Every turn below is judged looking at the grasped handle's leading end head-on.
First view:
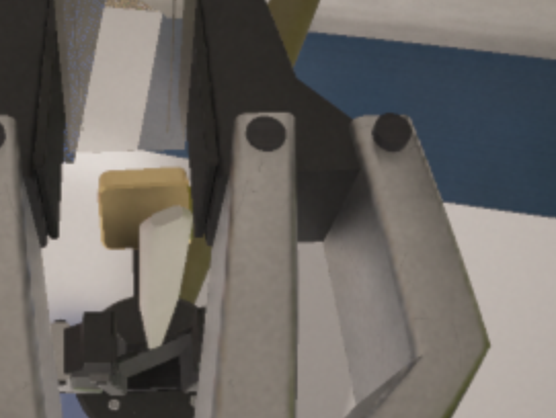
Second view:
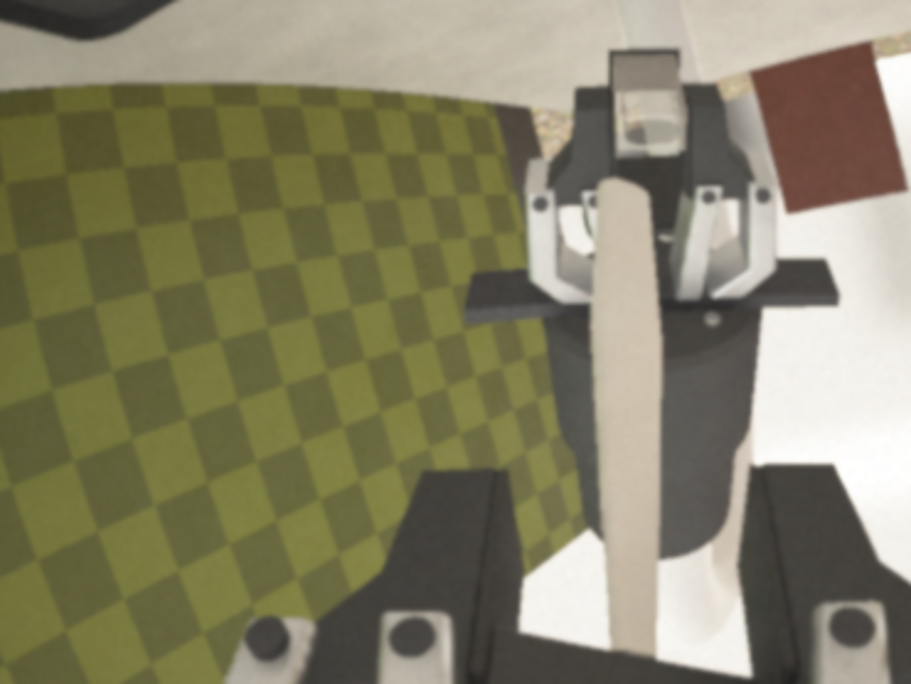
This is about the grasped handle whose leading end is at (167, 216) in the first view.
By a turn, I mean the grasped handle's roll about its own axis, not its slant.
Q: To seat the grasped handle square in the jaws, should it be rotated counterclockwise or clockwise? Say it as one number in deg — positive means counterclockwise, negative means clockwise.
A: -22
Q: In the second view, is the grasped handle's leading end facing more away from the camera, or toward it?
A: Away
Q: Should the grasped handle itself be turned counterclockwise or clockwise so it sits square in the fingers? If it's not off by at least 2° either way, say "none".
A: Clockwise
